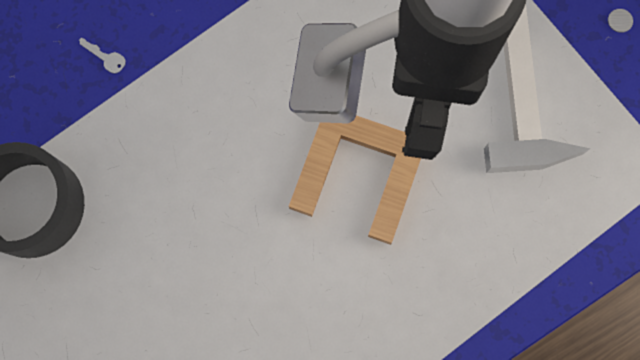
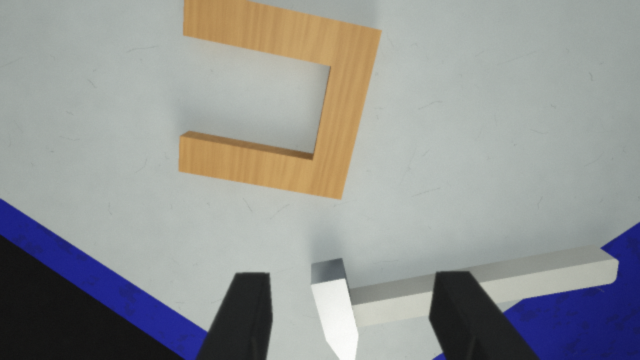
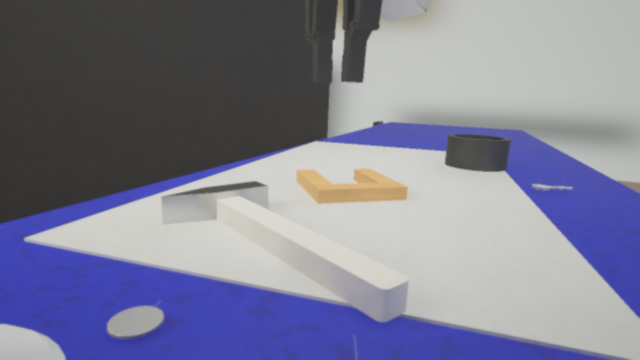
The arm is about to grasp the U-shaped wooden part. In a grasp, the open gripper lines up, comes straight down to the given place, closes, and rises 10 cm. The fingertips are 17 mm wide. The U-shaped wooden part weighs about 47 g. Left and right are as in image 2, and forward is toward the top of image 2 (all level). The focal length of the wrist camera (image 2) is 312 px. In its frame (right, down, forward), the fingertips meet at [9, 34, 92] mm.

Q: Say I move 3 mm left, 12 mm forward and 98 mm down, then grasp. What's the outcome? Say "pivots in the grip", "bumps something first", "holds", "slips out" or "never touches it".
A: never touches it

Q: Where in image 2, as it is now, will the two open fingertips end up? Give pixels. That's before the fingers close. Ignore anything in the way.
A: [288, 158] and [370, 158]
